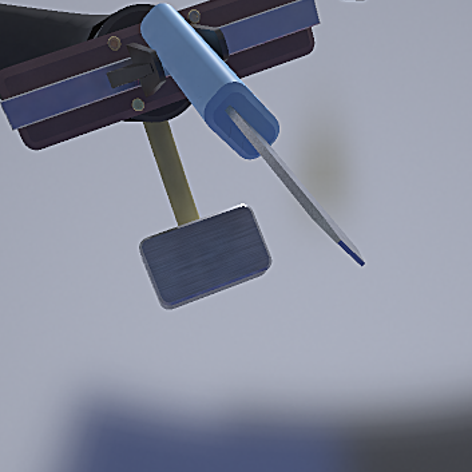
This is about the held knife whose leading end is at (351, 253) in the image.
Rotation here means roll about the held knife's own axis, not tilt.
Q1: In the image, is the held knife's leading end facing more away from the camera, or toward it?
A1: Toward
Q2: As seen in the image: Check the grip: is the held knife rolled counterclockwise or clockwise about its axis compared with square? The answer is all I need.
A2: Counterclockwise
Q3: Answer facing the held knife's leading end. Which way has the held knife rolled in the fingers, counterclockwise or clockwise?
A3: Counterclockwise
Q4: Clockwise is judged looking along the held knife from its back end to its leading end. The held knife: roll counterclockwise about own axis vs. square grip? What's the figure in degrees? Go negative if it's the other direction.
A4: -30
